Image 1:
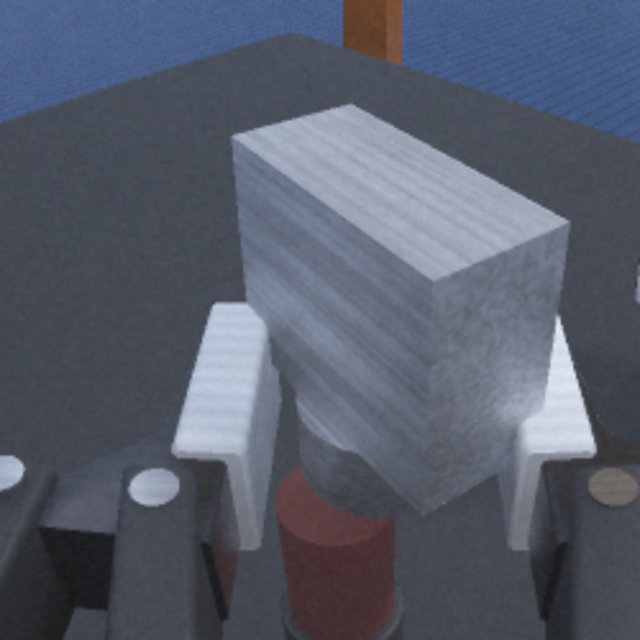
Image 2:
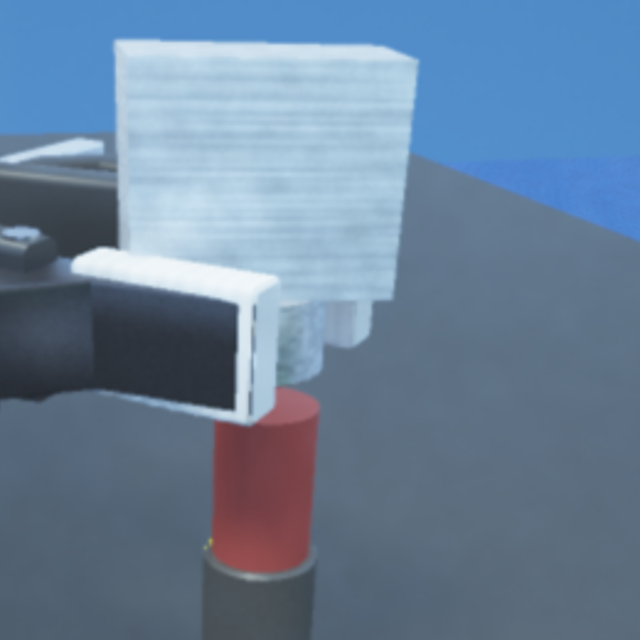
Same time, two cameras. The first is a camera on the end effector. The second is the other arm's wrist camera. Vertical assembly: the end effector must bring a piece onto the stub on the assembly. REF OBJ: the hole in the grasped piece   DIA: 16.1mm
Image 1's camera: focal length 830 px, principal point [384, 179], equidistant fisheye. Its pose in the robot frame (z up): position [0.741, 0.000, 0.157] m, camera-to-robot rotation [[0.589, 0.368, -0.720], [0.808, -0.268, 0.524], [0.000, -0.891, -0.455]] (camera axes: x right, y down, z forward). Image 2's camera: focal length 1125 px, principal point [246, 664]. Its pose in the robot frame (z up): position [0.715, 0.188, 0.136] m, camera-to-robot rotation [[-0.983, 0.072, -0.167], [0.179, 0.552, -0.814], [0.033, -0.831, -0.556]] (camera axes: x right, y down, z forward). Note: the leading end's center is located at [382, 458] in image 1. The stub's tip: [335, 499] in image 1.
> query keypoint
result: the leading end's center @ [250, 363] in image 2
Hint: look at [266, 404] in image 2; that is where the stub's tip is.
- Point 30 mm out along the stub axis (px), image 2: [277, 181]
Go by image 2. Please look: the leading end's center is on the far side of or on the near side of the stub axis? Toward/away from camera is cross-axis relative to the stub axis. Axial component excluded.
Near side
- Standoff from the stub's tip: 7.7 mm
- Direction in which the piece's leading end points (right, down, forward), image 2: [-0.04, 0.83, 0.56]
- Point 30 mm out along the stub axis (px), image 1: [324, 307]
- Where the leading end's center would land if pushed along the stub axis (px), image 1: [382, 500]
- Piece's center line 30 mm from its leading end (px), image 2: [259, 121]
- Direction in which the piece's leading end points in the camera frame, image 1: [0.00, 0.89, 0.45]
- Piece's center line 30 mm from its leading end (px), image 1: [383, 244]
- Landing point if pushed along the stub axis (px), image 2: [248, 417]
